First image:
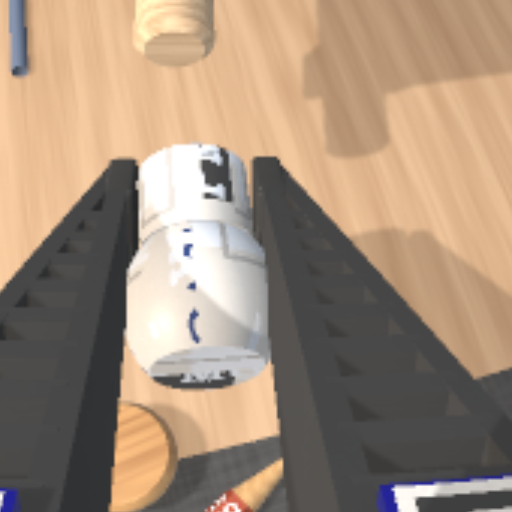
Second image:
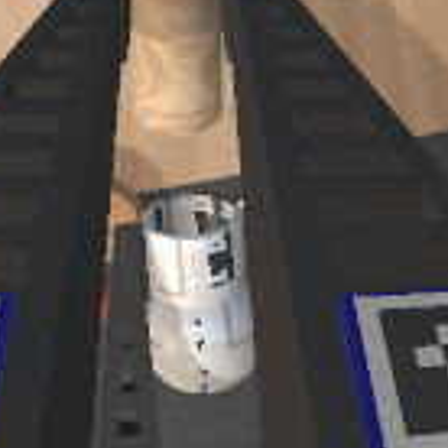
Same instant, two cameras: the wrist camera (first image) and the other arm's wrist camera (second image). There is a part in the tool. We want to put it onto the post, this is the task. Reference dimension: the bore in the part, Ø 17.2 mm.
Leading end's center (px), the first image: (191, 175)
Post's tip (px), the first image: (174, 50)
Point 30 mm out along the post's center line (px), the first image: (174, 186)
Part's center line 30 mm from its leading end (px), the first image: (203, 320)
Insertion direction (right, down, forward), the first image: [-0.01, -0.89, 0.46]
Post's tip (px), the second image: (178, 121)
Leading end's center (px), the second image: (191, 214)
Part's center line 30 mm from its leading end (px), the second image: (202, 334)
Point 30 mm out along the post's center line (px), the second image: (180, 252)
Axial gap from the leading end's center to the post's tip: 2.49 cm
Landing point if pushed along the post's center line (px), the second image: (190, 106)
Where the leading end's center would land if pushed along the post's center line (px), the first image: (190, 66)

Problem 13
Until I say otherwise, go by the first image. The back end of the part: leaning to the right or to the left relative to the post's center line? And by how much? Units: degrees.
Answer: Right, 3°

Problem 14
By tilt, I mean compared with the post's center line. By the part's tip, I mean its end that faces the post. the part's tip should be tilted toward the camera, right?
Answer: yes

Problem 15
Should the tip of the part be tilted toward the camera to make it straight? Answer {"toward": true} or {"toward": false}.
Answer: {"toward": true}

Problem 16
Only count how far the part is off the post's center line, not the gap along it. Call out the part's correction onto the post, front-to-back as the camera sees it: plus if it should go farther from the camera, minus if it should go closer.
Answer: -5.5 mm

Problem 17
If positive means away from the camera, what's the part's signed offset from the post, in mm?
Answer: +5.5 mm

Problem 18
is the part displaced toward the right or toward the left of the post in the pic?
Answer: toward the right

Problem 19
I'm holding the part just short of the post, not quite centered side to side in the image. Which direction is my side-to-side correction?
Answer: Leftward.

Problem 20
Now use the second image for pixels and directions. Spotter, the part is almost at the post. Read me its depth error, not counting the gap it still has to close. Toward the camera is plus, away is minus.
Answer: -6.0 mm

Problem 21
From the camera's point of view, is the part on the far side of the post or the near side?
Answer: The far side
